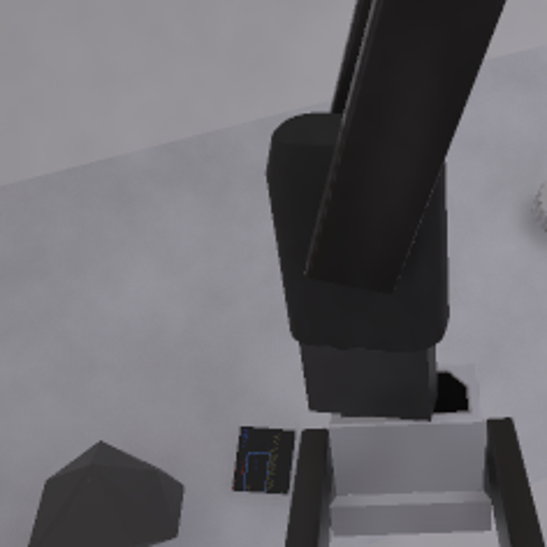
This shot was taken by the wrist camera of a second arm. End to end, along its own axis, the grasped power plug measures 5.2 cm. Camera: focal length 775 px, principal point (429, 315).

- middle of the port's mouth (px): (406, 392)
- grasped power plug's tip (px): (377, 395)
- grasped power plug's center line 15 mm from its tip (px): (371, 330)
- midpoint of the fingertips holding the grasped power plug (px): (354, 216)
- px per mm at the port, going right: 5.2
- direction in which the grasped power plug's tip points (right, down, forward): [0.03, 0.85, 0.53]

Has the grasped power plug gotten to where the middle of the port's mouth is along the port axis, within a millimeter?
yes
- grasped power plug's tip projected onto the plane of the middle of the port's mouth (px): (377, 396)

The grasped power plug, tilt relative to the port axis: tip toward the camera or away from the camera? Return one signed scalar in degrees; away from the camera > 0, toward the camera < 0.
1

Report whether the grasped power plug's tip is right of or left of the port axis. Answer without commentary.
left

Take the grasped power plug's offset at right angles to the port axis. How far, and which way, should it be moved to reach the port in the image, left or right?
6 mm right

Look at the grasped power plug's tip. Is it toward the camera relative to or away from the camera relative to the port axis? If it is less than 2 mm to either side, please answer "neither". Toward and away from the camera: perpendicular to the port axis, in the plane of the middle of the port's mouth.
neither

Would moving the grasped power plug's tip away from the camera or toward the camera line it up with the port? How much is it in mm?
1 mm away

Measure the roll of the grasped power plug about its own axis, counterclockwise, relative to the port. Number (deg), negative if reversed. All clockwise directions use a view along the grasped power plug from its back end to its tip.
-11
